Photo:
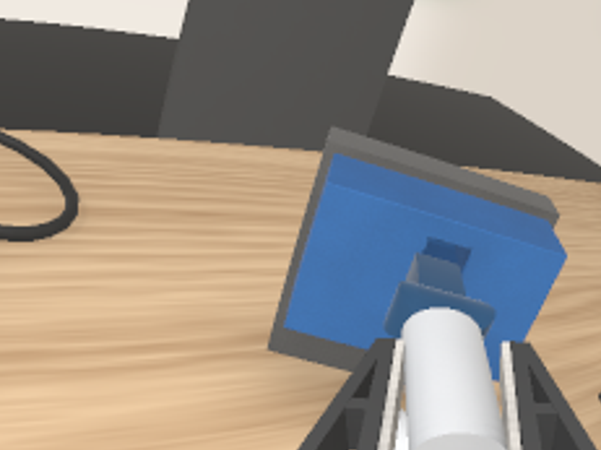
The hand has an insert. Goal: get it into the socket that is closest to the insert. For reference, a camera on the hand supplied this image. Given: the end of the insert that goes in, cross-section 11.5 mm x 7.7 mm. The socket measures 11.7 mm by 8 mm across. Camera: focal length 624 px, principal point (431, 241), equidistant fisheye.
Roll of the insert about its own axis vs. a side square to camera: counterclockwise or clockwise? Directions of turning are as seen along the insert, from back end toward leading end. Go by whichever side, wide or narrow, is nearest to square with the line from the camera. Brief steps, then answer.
Across its leading end, its midline runs from (411, 264) to (452, 276)
Square to the camera, that would run from (410, 273) to (453, 267)
So it's rolled about 27° clockwise
Final answer: Clockwise
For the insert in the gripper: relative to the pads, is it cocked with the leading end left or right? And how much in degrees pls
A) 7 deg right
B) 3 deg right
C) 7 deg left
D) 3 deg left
C
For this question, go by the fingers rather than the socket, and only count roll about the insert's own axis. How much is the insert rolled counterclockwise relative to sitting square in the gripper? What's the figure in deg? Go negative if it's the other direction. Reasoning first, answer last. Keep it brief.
Across its leading end, its midline runs from (411, 264) to (452, 276)
Square in the fingers, that would run from (410, 271) to (453, 269)
So it's rolled about 20° clockwise
Final answer: -20
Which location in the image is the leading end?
(432, 270)
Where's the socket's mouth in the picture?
(445, 257)
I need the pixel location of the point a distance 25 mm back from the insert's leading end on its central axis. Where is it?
(440, 327)
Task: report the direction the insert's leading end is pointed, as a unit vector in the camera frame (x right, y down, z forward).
[-0.07, -0.45, 0.89]
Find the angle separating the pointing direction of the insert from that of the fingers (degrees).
7
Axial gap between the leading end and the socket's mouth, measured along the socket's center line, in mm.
6.3 mm
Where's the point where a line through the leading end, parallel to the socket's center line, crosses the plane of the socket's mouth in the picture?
(430, 258)
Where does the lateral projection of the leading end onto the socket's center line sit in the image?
(448, 269)
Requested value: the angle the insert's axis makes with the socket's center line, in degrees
0
